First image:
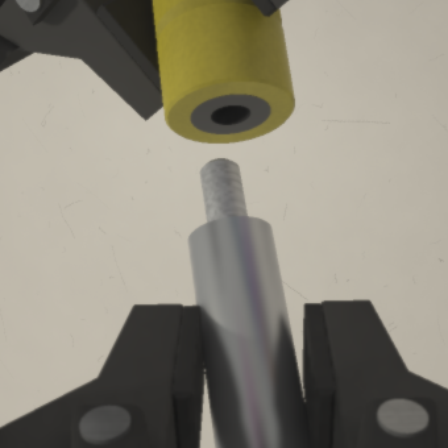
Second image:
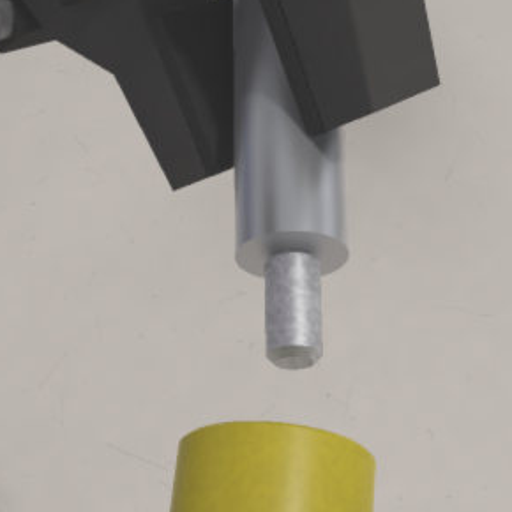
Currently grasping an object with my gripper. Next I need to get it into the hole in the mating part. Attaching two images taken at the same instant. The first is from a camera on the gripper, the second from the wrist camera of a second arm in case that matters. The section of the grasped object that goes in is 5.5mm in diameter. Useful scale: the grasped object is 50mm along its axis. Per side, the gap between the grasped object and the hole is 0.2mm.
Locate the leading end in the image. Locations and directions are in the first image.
(218, 165)

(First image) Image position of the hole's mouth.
(230, 115)

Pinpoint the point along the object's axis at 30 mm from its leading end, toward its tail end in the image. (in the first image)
(252, 376)

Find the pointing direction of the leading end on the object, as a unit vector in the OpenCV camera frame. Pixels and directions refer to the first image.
[-0.16, -0.90, 0.42]

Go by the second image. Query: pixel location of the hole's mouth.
(277, 453)

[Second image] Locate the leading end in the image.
(294, 363)

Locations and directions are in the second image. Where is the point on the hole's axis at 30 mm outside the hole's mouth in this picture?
(303, 183)

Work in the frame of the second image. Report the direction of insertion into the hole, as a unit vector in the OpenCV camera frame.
[-0.10, 0.94, -0.32]

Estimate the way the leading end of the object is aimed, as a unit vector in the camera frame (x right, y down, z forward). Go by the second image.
[0.01, 0.97, -0.25]

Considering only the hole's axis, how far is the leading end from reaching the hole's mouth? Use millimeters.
8.3 mm

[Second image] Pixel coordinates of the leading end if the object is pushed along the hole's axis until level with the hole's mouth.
(286, 445)

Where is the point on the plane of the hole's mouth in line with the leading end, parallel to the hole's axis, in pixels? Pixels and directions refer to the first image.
(212, 112)

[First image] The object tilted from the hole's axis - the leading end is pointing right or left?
left

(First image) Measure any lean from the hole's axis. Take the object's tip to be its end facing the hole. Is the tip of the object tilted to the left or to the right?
The tip is tilted to the left.

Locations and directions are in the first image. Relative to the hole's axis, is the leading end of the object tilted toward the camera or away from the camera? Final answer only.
away

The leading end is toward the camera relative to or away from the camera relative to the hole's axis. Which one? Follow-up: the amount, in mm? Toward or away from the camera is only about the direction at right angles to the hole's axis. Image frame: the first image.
toward, 1.4 mm

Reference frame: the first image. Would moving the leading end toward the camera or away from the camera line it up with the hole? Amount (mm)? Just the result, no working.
away, 1.4 mm

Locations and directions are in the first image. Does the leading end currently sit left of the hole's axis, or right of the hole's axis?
left

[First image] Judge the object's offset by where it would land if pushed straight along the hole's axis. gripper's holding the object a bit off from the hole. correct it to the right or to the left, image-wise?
to the right

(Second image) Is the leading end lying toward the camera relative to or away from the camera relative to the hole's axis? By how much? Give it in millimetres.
toward, 2.8 mm

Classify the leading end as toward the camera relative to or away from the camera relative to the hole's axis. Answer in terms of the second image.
toward

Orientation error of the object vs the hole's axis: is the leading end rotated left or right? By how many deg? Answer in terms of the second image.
right, 6°
